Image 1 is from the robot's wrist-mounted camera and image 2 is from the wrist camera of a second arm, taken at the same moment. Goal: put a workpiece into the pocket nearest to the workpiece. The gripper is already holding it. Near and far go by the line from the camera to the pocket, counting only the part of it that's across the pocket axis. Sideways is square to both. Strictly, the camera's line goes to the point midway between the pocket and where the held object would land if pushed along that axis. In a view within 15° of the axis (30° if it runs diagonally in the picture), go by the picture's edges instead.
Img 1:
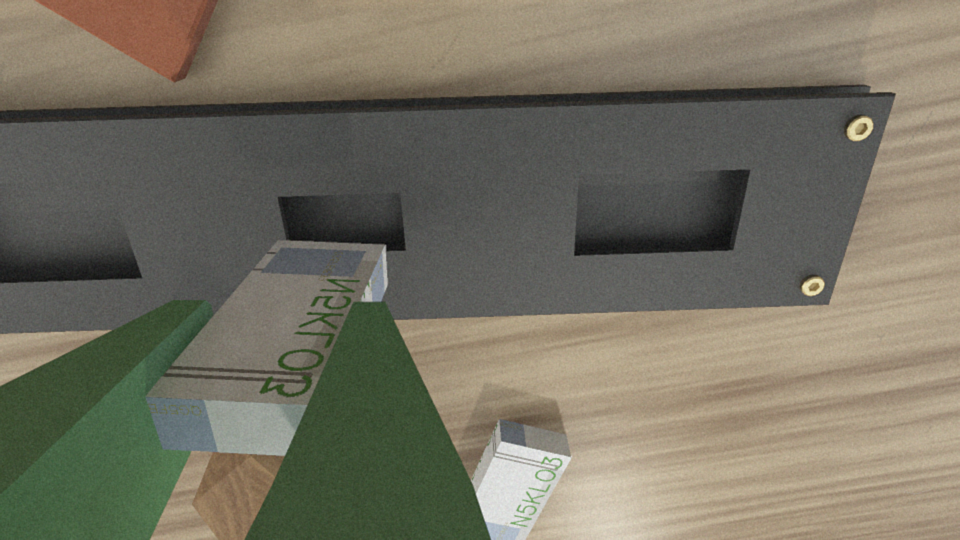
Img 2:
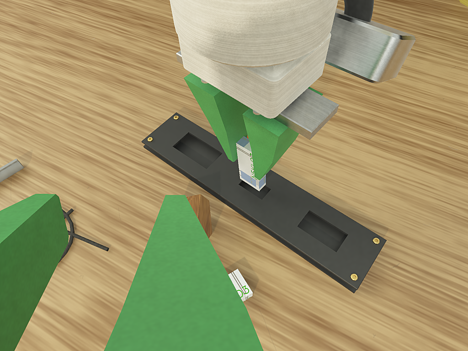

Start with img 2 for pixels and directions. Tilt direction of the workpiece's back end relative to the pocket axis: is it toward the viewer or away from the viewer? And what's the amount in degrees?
2° away

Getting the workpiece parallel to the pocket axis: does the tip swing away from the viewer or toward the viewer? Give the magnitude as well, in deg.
2° away

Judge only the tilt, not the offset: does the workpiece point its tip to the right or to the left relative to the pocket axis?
right

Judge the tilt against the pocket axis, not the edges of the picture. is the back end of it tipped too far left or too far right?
left

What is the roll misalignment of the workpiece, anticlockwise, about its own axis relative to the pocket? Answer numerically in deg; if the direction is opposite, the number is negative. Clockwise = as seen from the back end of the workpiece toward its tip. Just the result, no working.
-3

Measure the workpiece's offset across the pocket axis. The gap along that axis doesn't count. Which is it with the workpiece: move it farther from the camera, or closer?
Move it farther from the camera, 2.1 mm.

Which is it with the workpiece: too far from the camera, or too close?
Too close to the camera, 2.1 mm.
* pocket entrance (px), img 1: (343, 224)
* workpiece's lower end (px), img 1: (333, 262)
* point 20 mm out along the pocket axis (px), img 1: (319, 276)
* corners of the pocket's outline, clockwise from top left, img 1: (277, 196), (400, 192), (405, 250), (289, 254)
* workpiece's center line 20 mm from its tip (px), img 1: (294, 328)
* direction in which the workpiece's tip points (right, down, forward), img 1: [0.04, -0.47, 0.88]
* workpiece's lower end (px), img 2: (252, 181)
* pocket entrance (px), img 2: (254, 186)
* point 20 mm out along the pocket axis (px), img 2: (255, 171)
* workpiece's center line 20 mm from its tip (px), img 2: (251, 164)
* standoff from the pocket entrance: 10.5 mm
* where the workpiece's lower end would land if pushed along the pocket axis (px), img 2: (252, 189)
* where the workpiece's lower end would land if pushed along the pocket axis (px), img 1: (345, 236)

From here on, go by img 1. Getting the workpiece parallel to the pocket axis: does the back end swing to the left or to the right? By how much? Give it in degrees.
4° right

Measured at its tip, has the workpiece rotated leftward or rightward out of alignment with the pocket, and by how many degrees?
Rightward, 4°

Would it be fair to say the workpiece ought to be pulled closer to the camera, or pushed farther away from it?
pulled

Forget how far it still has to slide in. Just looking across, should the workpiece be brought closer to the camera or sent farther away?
closer
